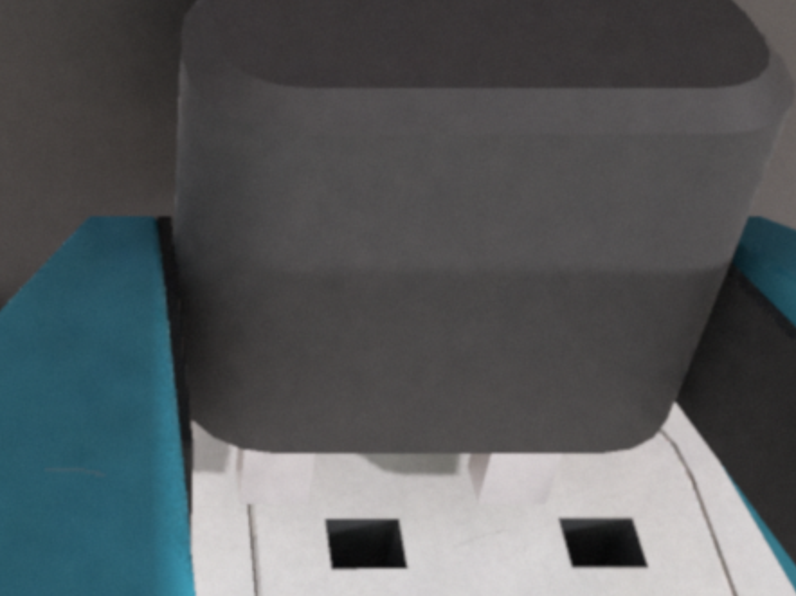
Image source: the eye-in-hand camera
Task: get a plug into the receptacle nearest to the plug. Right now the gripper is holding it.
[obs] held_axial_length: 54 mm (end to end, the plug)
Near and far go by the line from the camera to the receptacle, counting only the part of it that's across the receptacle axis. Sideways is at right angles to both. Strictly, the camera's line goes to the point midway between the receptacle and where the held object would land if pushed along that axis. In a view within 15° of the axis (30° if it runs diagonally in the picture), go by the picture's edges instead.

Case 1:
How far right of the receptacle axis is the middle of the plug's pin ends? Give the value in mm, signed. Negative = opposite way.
-9.5
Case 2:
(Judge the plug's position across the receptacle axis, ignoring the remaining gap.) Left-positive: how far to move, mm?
-9.5 mm
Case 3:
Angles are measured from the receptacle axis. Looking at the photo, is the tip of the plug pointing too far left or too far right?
It's pointing too far right.
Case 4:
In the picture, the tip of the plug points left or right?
right
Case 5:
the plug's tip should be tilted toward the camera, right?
no
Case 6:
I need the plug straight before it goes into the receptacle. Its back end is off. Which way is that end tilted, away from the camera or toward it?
Away from the camera.
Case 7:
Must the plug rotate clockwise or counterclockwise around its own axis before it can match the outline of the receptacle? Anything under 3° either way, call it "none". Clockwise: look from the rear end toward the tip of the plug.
none
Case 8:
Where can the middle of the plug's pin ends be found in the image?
(388, 487)
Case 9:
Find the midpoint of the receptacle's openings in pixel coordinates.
(484, 543)
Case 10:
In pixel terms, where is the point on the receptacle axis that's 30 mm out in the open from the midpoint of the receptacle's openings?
(557, 365)
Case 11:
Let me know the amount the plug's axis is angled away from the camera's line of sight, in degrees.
36
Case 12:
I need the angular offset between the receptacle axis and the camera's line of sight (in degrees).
28
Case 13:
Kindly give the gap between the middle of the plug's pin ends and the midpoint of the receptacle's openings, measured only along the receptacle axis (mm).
2.8
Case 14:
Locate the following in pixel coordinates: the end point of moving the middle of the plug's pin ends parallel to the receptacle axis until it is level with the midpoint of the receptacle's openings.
(383, 502)
